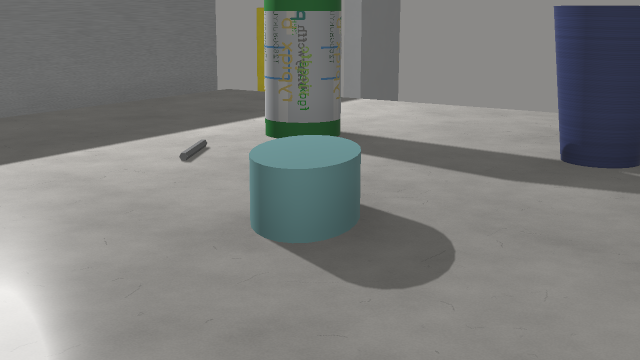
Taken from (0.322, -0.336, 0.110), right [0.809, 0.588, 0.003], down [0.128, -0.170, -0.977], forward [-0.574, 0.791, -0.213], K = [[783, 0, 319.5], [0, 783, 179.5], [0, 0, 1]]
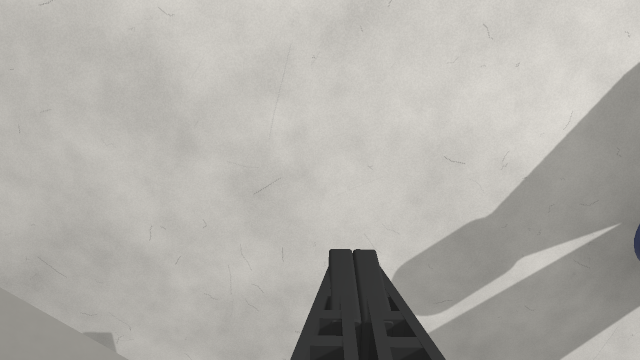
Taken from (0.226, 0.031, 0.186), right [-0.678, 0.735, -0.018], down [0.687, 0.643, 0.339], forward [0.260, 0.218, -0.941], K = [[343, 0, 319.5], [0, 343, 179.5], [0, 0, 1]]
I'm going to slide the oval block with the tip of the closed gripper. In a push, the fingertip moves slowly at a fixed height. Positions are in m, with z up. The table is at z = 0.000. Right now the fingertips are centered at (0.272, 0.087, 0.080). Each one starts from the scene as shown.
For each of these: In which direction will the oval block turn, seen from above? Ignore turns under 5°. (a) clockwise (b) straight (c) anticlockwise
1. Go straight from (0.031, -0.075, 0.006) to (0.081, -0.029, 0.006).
c
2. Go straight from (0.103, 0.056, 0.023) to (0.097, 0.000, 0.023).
a
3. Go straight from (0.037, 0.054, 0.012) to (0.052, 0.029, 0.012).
b
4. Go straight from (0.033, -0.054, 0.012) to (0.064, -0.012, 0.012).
b
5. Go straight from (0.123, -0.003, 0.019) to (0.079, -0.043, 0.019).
a
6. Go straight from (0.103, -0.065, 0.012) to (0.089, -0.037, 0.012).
b
